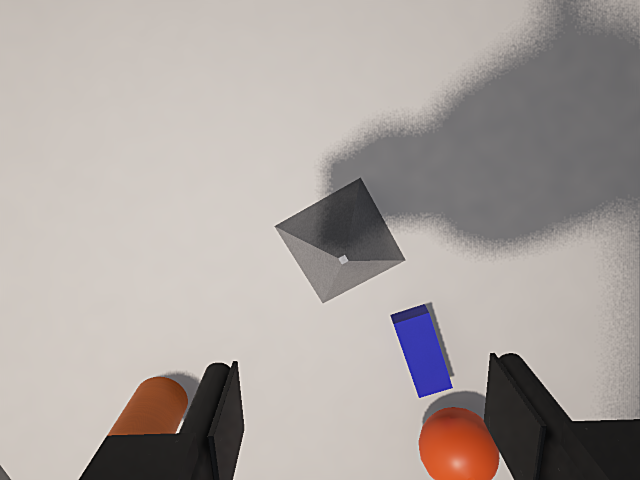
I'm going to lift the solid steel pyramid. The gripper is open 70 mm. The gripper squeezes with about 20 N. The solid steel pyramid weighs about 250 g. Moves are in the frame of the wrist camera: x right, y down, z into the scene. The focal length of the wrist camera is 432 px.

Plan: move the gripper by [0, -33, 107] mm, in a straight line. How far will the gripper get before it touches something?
All the way

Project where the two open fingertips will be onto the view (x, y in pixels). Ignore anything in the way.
[277, 260] and [408, 256]

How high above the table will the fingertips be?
23 mm

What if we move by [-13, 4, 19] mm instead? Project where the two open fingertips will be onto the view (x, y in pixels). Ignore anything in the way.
[212, 388] and [424, 381]

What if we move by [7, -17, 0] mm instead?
[265, 334] and [510, 326]
